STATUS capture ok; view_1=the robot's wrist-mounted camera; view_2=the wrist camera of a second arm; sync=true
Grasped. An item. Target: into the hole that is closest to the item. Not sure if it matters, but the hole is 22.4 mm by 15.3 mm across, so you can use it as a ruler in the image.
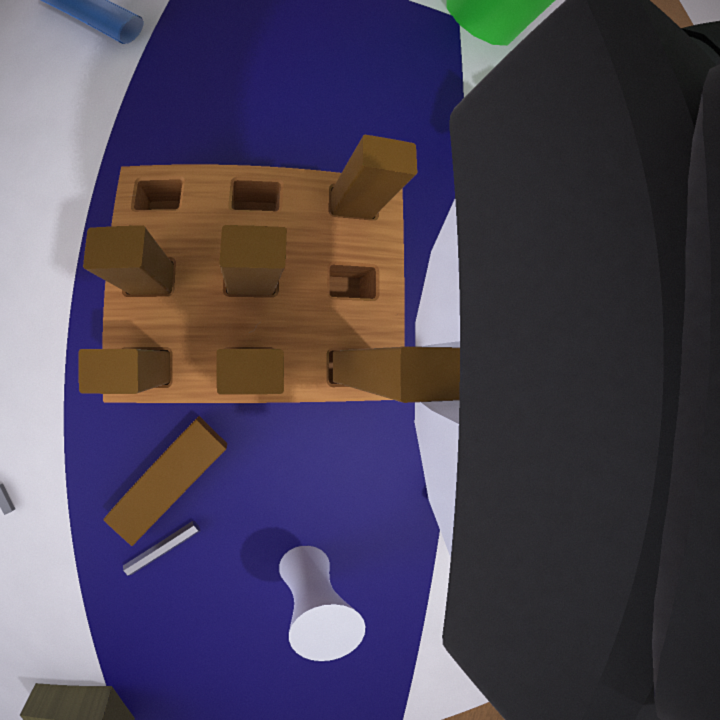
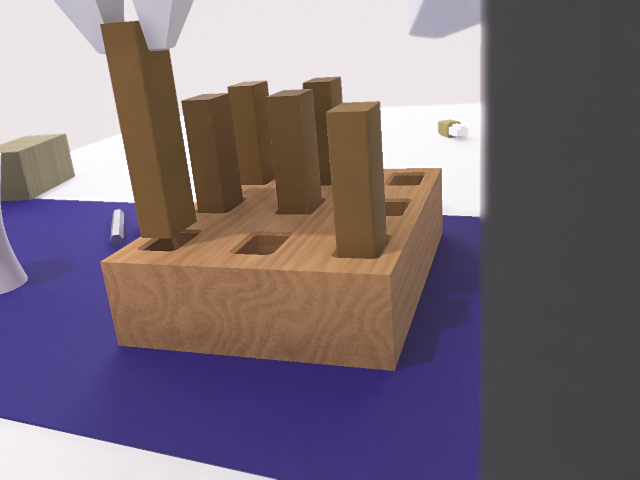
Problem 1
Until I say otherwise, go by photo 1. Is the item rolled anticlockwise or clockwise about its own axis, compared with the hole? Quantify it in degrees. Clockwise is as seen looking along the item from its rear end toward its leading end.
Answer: 0.0°
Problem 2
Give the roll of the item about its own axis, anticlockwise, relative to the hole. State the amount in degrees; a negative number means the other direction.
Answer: 0.0
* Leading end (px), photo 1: (356, 366)
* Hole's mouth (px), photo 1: (353, 367)
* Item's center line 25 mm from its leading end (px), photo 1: (373, 368)
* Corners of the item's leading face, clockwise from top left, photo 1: (332, 350), (378, 350), (378, 381), (332, 382)
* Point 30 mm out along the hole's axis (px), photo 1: (373, 369)
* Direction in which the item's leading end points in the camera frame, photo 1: [-0.28, -0.01, 0.96]
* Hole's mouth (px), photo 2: (170, 239)
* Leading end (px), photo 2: (169, 229)
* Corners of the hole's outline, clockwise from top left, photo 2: (138, 249), (168, 229), (200, 230), (173, 250)
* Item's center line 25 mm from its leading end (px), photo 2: (159, 168)
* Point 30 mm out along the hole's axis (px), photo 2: (158, 167)
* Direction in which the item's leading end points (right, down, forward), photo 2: [0.08, 0.94, 0.34]
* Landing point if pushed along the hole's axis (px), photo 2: (171, 239)
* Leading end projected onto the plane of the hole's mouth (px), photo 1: (353, 366)
